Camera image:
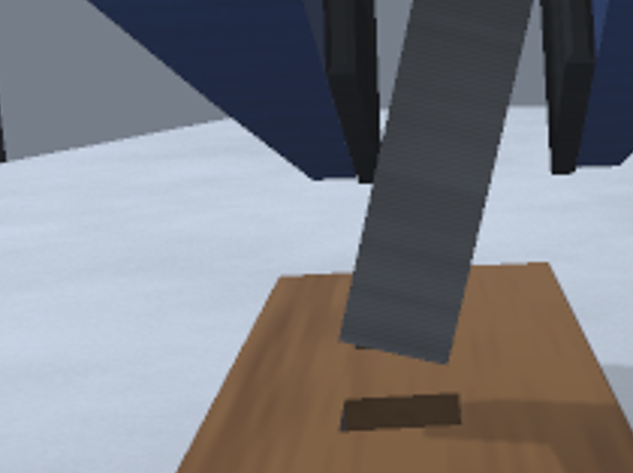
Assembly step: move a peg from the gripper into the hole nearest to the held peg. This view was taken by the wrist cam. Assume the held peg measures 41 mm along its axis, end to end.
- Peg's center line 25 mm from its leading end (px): [467, 22]

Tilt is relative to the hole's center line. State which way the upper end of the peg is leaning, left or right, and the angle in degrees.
Right, 16 degrees

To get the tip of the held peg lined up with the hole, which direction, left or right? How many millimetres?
Right, 0.1 mm
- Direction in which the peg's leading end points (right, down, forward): [-0.24, 0.95, 0.22]
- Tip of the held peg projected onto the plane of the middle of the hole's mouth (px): [399, 411]
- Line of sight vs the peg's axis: 77°
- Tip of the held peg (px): [395, 341]
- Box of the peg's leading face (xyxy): [338, 318, 448, 365]
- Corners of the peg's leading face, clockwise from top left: [346, 318], [448, 341], [447, 365], [338, 341]
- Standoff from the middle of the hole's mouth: 5.8 mm
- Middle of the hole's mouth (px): [401, 411]
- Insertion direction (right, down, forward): [0.04, 0.97, 0.24]
